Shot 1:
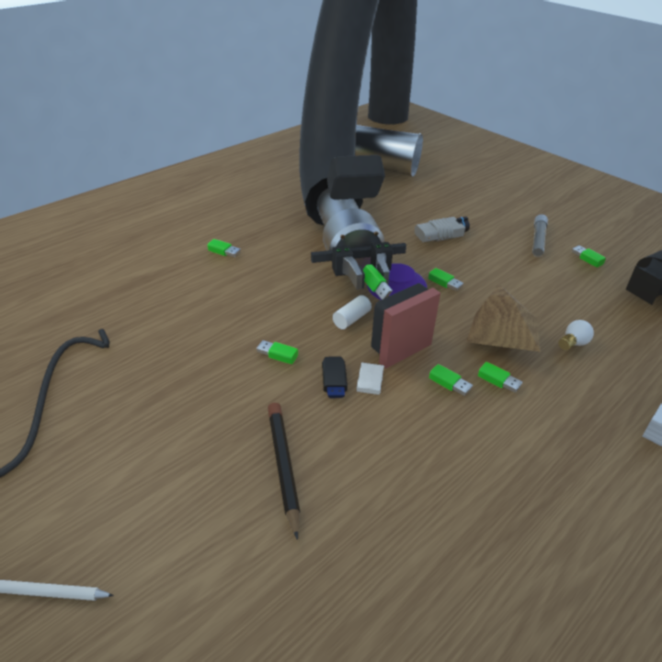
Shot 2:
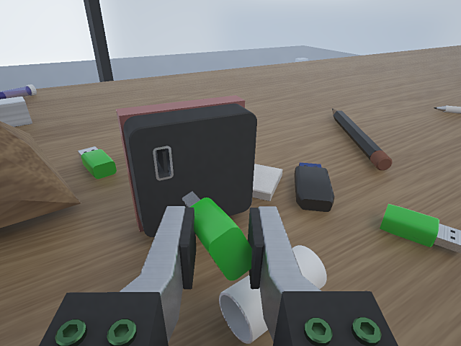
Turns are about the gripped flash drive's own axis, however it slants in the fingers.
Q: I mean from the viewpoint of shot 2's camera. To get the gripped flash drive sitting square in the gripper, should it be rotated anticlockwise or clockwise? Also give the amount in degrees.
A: 29 degrees clockwise
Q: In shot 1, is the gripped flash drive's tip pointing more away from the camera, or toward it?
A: Toward
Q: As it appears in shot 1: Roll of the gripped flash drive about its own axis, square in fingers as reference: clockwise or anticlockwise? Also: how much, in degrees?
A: 29 degrees clockwise
